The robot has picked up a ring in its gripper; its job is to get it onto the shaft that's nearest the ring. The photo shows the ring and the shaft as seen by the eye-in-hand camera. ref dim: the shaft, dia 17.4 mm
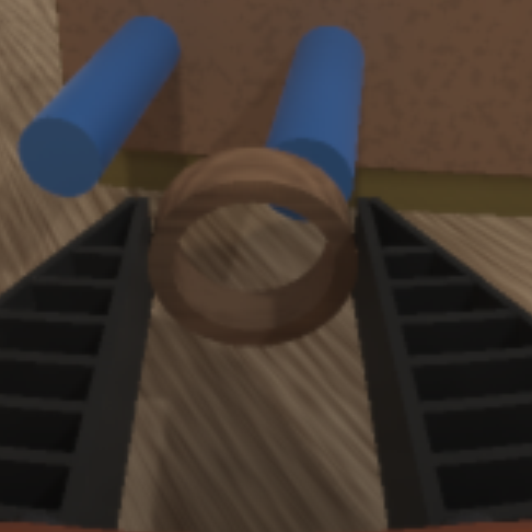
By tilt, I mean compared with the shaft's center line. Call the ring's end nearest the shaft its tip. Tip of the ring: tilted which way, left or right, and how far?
9° to the left
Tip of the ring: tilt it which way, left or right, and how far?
9° to the right
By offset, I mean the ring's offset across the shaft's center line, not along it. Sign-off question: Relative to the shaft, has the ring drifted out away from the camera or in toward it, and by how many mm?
Out away from the camera, 1.6 mm
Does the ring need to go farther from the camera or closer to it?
Closer to the camera, by 1.6 mm.
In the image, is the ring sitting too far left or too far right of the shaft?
Left
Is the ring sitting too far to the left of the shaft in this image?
Yes
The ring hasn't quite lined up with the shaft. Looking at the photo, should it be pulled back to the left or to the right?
It should be pulled back to the right.
